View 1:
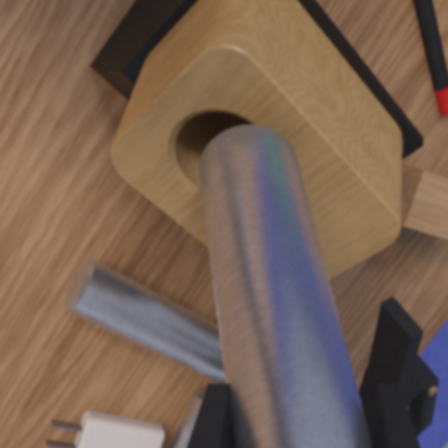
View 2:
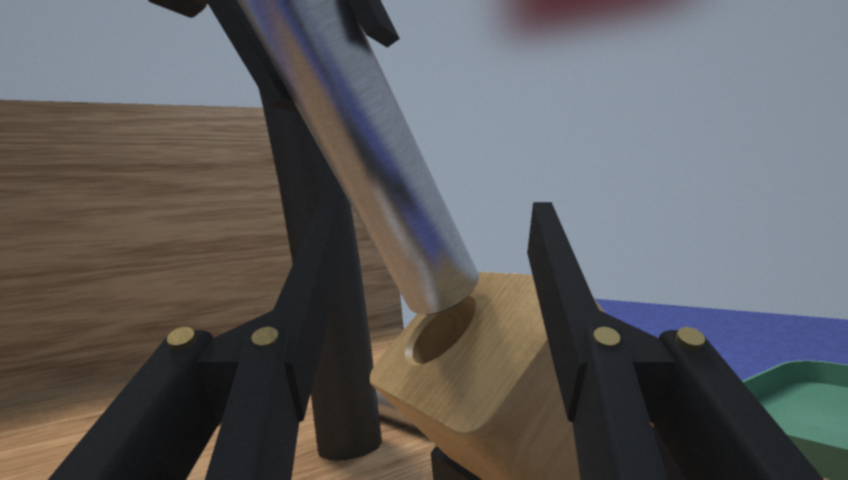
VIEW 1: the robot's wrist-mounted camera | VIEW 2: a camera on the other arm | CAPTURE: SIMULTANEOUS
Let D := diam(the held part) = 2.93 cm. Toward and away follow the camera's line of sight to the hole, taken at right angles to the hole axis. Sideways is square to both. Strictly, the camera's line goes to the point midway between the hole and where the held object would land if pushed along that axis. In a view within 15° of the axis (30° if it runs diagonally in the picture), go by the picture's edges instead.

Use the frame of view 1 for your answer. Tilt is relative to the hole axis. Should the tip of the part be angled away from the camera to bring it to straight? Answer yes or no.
no

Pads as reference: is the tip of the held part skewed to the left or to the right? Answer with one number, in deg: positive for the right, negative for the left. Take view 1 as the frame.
-10

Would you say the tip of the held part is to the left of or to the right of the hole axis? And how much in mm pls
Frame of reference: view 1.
8 mm right

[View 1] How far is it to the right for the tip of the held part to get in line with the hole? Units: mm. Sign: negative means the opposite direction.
-8
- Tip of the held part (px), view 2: [445, 293]
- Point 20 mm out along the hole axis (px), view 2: [405, 292]
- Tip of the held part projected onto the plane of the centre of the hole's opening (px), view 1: [252, 148]
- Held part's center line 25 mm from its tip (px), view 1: [259, 224]
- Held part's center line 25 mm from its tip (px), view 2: [416, 238]
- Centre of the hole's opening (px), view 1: [223, 162]

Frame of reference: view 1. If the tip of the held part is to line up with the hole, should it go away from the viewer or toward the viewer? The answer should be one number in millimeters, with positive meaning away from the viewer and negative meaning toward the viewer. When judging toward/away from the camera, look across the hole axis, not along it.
8

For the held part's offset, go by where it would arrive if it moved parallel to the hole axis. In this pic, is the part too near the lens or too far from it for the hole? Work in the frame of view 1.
Too near
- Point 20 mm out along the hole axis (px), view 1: [212, 205]
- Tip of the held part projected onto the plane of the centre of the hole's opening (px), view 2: [459, 308]
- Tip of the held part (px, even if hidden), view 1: [248, 166]

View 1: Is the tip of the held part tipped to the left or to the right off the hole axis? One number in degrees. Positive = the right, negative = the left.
-14

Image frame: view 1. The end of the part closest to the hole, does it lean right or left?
It leans left.
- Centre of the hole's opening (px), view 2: [439, 328]

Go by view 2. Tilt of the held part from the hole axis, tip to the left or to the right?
Left

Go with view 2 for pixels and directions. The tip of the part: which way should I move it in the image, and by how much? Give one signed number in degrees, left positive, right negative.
-13°
